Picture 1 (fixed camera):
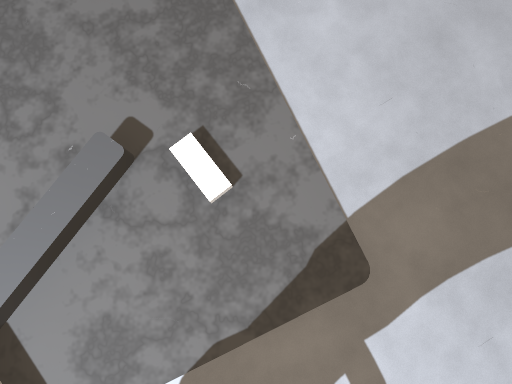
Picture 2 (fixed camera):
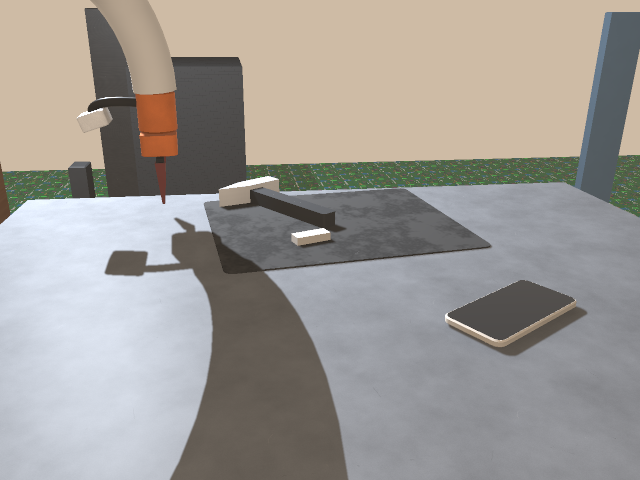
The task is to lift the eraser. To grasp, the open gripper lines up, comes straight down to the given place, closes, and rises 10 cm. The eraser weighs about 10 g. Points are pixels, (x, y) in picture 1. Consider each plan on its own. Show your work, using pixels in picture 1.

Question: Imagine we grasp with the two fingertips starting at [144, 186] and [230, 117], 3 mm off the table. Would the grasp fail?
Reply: Way in: clear.
The fingers overlap it by 8 mm from their tips.
Width at the pads: 21 mm
Once gripped, the pads press on it head-on.
Weight: about 10 g
Center of mass: [201, 168], 18 mm horizontally from the middle of where it's gripped
The pads can hold that.
Answer: No

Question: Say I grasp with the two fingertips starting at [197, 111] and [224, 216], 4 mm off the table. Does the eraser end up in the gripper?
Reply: Way in: clear.
The fingers overlap it by 8 mm from their tips.
They meet a corner or a slope.
That's too steep for friction to hold.
Answer: No.

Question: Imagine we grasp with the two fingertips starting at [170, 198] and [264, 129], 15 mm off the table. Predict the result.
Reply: Way in: clear.
Between the pads: nothing. They close 4 mm short of it.
Answer: The fingers miss it, and close on air.

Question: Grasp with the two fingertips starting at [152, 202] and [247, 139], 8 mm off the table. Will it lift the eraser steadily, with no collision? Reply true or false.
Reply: Way in: clear.
The fingers overlap it by 3 mm from their tips.
Width at the pads: 21 mm
Once gripped, the pads press on it head-on.
Weight: about 10 g
Center of mass: [201, 168], 2 mm horizontally from the middle of where it's gripped
The pads can hold that.
Answer: true

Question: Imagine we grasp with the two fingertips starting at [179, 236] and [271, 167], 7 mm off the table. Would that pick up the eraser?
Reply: Way in: clear.
Between the pads: nothing. They close 5 mm to the side of it.
Answer: No
